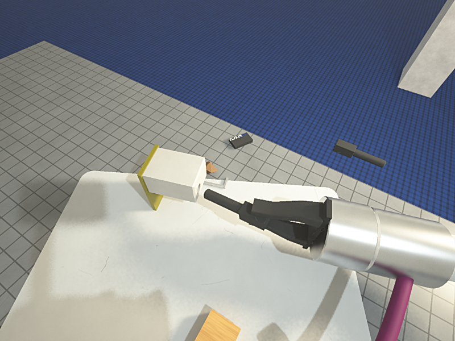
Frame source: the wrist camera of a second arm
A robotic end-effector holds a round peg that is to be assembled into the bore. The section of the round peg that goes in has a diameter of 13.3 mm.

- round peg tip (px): [205, 193]
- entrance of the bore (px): [198, 188]
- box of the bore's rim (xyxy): [196, 183, 200, 194]
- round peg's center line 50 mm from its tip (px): [240, 209]
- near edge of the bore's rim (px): [197, 188]
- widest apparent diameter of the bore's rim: 11 px
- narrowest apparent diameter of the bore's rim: 3 px
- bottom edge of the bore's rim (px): [197, 194]
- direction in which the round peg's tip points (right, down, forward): [-0.86, -0.33, 0.39]
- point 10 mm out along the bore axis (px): [206, 190]
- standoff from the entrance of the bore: 10.5 mm
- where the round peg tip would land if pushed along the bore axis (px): [197, 191]
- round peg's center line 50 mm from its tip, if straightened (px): [244, 202]

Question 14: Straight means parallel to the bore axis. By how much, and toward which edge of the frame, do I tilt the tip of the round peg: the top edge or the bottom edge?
10° toward the bottom edge

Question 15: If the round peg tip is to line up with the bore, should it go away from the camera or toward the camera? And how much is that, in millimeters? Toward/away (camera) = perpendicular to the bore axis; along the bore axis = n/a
Unclear from this view: somewhere between 10.0 mm toward and 13.0 mm away. I'd look again from closer, or from another side.

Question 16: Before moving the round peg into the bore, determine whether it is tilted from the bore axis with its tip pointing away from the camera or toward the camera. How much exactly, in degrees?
away, 15 degrees
